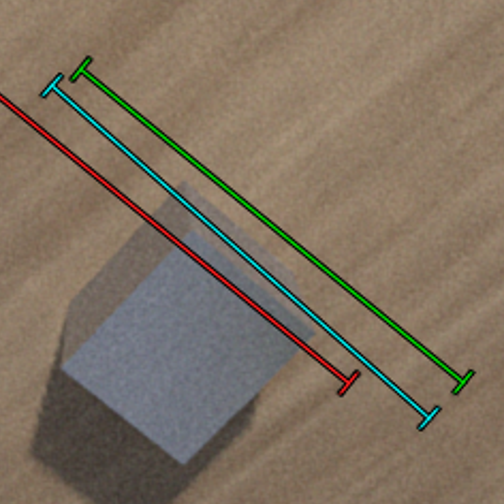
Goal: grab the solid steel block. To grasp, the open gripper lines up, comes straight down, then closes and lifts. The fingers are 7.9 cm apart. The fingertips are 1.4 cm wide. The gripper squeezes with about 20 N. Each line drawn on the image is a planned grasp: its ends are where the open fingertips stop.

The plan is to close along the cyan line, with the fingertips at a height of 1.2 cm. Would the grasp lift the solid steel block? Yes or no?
Yes
